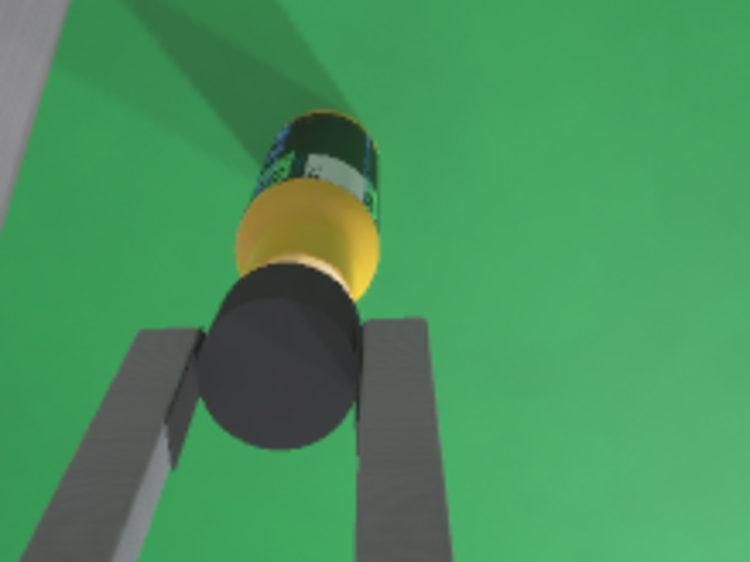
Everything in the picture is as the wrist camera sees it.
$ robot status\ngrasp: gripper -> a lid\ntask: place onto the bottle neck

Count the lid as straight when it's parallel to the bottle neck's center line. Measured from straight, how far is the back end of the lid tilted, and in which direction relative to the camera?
4°, toward the camera
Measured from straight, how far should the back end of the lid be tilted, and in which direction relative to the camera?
4°, away from the camera
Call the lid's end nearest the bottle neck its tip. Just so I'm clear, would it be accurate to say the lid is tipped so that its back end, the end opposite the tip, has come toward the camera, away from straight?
Yes
